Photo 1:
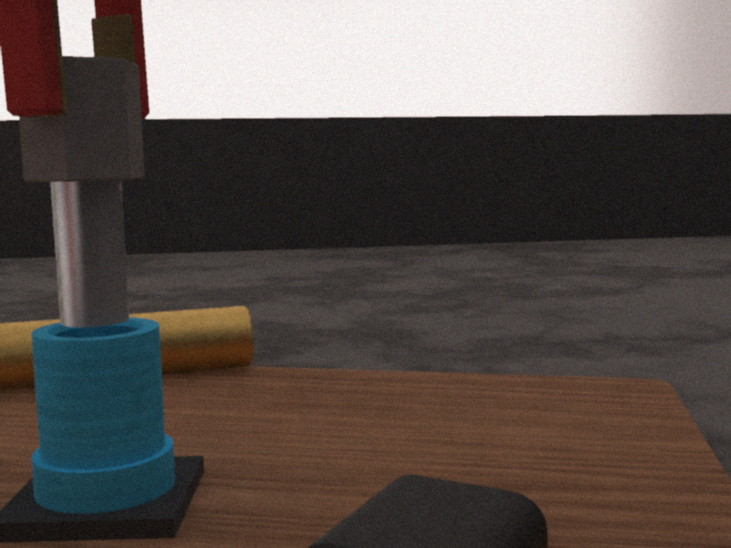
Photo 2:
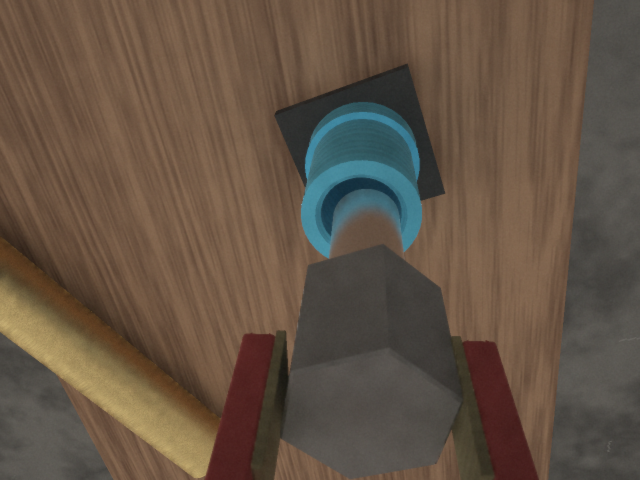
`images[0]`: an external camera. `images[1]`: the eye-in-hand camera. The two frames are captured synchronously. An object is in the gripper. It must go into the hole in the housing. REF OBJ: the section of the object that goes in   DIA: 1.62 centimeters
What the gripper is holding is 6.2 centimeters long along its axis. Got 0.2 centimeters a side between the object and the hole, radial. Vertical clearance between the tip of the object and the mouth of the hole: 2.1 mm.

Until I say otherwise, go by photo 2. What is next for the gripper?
It's lined up and straight, so slide it straight in.
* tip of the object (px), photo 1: [95, 320]
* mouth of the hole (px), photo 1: [96, 328]
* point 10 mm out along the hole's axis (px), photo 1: [94, 288]
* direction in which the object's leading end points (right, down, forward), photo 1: [0.02, 0.99, 0.14]
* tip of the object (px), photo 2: [366, 218]
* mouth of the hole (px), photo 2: [360, 216]
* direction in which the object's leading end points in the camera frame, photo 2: [0.07, -0.51, 0.86]
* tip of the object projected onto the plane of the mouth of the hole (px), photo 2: [366, 214]
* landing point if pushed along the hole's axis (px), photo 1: [95, 329]

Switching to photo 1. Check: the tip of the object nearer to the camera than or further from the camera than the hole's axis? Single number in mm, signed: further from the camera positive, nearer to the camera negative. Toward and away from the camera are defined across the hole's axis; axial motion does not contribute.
-1

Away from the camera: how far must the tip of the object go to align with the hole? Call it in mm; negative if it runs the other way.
1
